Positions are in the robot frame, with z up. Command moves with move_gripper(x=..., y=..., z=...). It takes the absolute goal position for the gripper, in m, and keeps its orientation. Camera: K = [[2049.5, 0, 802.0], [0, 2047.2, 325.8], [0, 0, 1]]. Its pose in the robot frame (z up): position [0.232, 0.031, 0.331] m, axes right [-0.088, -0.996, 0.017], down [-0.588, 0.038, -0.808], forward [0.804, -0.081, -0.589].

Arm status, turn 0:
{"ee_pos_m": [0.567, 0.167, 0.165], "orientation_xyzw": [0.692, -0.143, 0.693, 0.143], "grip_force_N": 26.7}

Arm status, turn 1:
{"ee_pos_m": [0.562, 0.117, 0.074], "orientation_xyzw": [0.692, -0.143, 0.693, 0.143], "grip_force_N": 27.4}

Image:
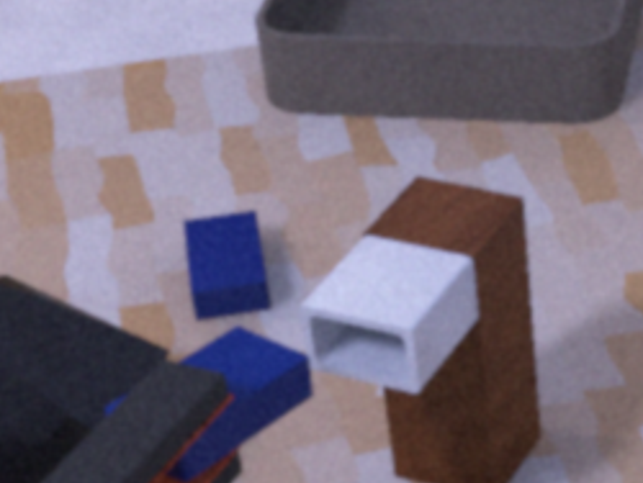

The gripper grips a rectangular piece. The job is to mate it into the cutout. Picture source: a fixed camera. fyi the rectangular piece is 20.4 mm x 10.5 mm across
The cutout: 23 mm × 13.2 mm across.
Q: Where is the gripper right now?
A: [0.562, 0.117, 0.074]

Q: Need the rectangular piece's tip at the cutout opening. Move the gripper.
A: move_gripper(x=0.577, y=0.102, z=0.065)

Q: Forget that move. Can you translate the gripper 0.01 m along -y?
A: move_gripper(x=0.562, y=0.107, z=0.074)
